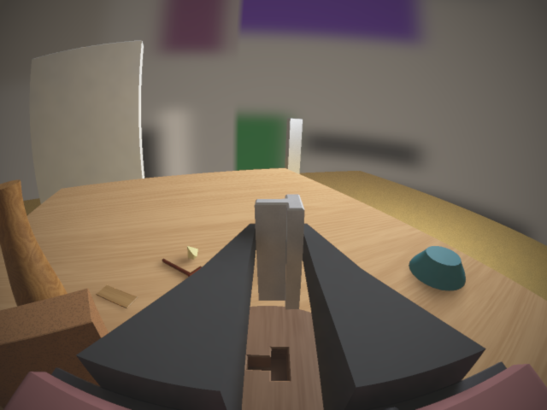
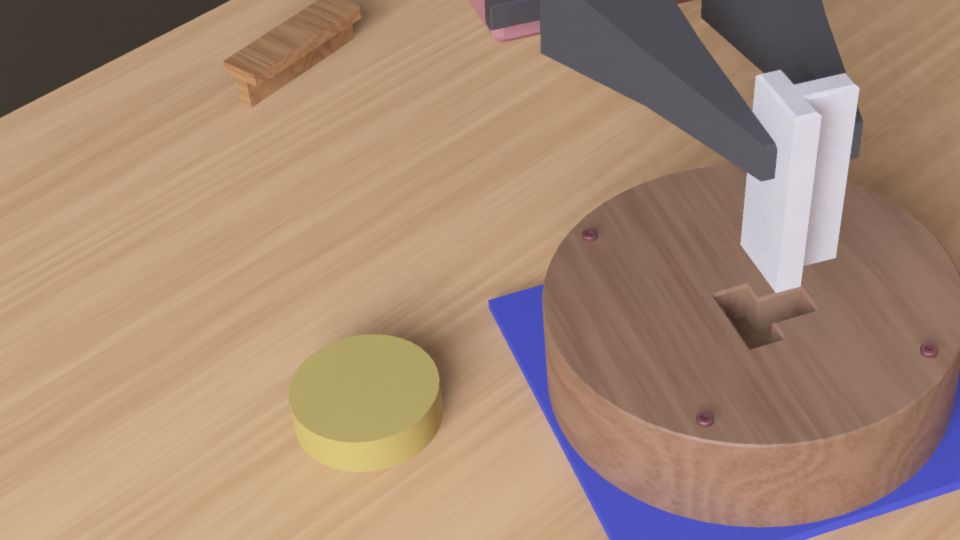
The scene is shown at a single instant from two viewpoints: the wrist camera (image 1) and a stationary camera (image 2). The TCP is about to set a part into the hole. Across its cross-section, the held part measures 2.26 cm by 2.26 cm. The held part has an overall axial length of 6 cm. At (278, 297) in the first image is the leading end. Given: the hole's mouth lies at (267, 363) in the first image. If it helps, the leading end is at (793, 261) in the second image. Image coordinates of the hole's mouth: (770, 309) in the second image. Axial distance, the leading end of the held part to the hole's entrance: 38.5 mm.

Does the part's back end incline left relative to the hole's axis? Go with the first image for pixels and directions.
yes

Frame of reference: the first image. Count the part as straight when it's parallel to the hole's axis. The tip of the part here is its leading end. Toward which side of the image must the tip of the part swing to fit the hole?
Left
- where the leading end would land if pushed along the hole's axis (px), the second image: (787, 357)
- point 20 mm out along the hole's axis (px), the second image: (773, 260)
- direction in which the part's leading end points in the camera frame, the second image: [0.03, 0.76, 0.65]

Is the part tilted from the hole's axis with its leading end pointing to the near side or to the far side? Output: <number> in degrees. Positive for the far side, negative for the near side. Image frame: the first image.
0
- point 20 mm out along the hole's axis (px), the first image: (268, 344)
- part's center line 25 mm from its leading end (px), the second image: (801, 192)
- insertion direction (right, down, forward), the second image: [0.08, 0.75, 0.66]
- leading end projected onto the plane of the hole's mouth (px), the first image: (275, 338)
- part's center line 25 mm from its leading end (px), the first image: (278, 262)

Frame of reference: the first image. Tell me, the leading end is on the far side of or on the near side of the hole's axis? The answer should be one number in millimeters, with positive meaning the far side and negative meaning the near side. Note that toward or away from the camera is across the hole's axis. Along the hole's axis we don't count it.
21.6

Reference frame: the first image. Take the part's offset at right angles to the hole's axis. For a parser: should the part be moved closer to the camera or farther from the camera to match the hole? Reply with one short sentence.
It should be moved closer to the camera.
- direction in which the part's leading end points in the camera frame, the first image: [0.01, 0.94, 0.33]
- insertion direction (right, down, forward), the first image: [-0.04, 0.94, 0.33]
